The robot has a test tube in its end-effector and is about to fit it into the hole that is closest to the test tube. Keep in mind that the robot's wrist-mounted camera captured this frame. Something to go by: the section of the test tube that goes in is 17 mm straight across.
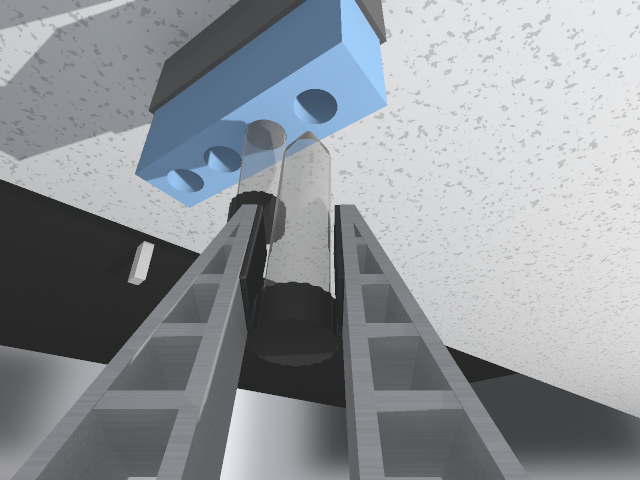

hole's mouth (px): (315,107)
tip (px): (308,136)
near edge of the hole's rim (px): (315,88)
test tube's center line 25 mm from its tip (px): (305,176)
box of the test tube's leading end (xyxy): [303, 131, 314, 140]
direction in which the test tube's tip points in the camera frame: [0.02, -0.71, 0.70]
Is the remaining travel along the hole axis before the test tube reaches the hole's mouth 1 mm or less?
no
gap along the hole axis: 16.1 mm
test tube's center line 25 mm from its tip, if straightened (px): (307,187)
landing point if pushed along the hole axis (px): (309,107)
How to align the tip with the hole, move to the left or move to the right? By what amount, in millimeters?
2.3 mm right
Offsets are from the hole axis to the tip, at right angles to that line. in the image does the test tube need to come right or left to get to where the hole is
right
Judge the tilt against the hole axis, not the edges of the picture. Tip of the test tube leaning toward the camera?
No
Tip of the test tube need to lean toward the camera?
Yes
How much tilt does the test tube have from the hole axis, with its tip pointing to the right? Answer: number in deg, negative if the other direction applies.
1
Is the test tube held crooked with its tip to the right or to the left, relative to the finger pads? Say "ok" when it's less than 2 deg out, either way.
ok
